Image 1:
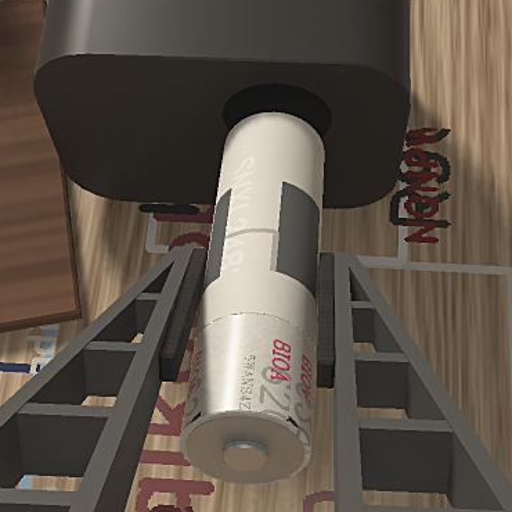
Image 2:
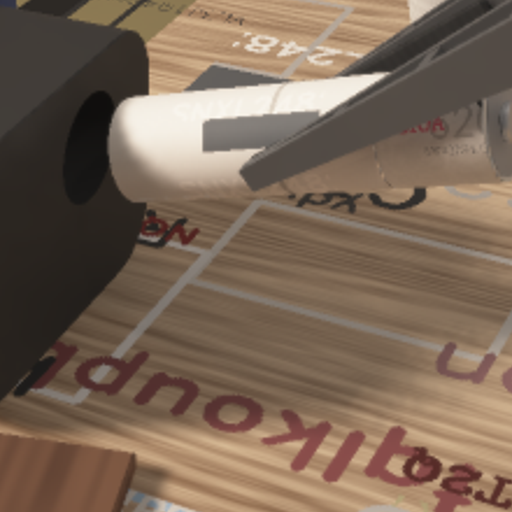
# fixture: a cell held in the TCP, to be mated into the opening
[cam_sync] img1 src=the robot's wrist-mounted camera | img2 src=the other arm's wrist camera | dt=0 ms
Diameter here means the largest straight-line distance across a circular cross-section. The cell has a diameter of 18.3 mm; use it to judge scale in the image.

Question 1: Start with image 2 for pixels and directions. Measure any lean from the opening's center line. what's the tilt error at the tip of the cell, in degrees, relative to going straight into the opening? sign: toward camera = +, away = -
-10°
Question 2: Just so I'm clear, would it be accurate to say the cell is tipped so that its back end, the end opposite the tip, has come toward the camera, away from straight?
Yes
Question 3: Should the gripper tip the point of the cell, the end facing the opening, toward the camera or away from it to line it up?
Toward the camera
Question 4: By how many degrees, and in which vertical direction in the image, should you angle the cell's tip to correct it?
15° up
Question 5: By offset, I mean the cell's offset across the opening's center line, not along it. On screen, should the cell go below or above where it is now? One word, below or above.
below
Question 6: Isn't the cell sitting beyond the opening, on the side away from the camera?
No
